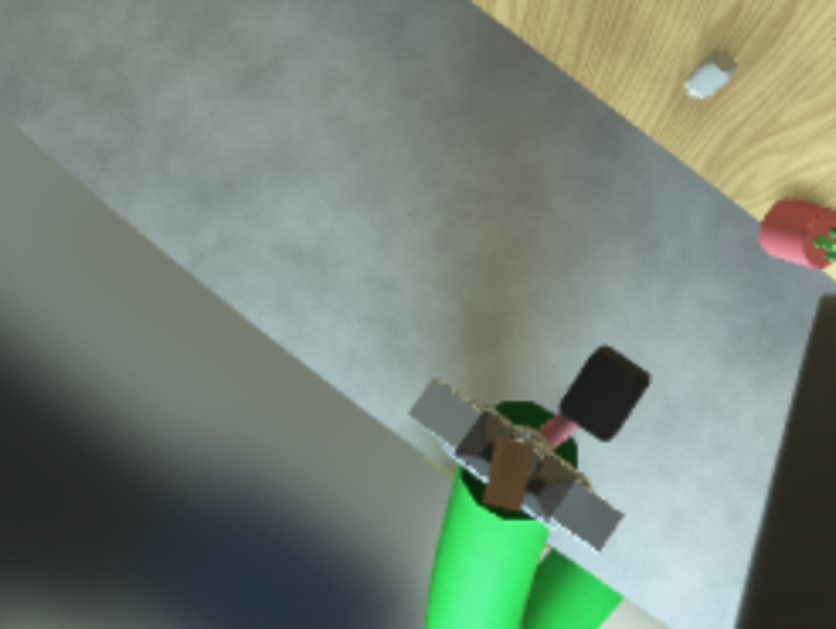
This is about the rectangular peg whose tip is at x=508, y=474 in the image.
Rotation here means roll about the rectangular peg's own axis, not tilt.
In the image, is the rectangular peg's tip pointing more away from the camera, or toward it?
toward
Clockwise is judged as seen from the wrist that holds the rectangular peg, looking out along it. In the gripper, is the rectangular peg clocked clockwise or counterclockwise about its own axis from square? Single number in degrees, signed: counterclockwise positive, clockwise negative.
-22.8
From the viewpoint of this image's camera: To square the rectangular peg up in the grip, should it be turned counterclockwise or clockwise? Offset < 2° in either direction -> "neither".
clockwise
